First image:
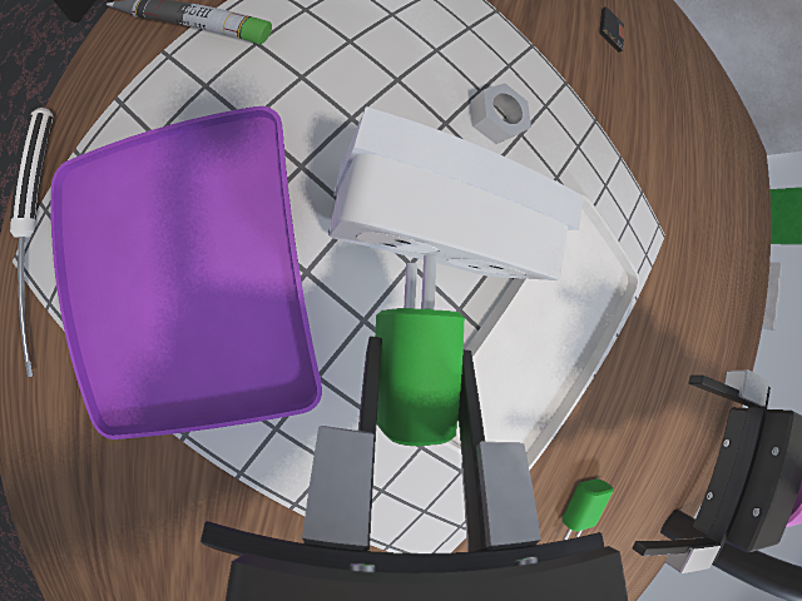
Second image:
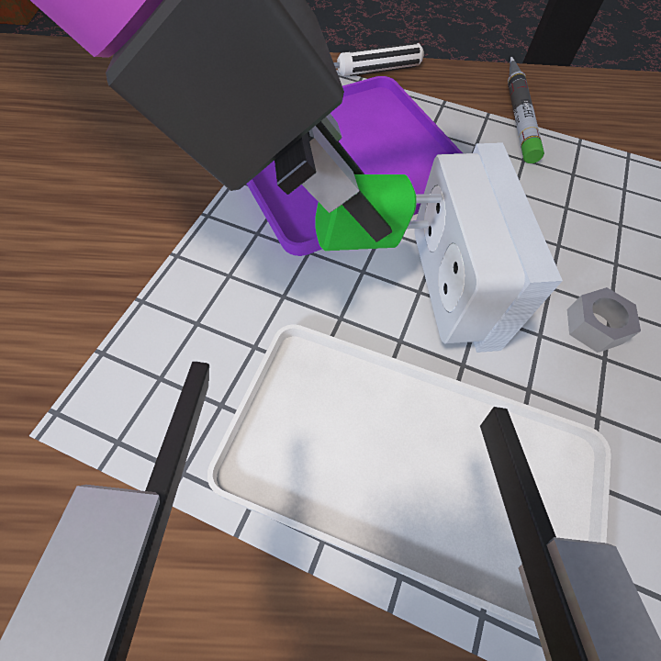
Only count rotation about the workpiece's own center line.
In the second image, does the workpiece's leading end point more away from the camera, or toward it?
away

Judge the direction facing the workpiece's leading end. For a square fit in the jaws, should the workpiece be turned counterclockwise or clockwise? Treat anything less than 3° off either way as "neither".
clockwise
